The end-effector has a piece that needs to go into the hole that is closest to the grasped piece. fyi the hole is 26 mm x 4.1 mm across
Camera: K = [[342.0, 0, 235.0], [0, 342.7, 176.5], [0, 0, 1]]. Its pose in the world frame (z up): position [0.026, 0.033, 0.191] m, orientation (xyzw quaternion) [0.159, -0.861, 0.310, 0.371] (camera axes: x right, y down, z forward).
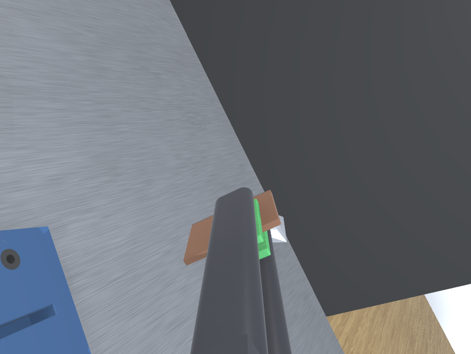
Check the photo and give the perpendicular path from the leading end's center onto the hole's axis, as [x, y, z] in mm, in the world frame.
[-1.3, 1.1, -0.1]
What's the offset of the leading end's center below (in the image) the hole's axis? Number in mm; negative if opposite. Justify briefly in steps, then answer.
Leading end at (189, 243), hole at (29, 320)
Gap along the axis ≈ 69.1 mm
Pushed straight in, it lands at (27, 315)
Its miss has a component of 4.7 px up in the image
Scale that way ≈ 2.72 px/mm
Offset = 4.7 / 2.72 = 1.7 mm
Answer: -1.7
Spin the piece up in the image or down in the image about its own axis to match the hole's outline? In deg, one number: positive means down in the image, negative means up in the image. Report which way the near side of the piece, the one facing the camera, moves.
-26
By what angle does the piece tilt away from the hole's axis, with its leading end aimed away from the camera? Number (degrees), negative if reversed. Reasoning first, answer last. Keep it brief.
If it were straight, the piece would be seen about 69° from end-on
It's seen about 71° from end-on
Its back end leans 71 - 69 = 2° away from the camera, so its leading end points towards the camera
Answer: -2
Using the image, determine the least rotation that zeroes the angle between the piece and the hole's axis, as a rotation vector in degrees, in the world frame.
[-1, 1, 0]
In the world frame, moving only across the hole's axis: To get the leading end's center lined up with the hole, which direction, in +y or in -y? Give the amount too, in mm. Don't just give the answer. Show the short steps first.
Move down in the image ≈ 1.7 mm, along [-0.66, 0.75, -0.01]
Move away from the camera ≈ 0.3 mm, along [-0.69, -0.61, -0.39]
y: 1.7 × 0.75 + 0.3 × -0.61 = 1.1 mm
Answer: +y, 1.1 mm
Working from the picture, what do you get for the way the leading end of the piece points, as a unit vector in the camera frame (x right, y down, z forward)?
[-0.90, 0.42, 0.13]
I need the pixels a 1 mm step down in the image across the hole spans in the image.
2.7
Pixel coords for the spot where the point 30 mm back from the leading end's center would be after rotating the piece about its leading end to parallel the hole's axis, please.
(269, 207)
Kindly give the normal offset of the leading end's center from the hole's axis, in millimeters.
1.7 mm
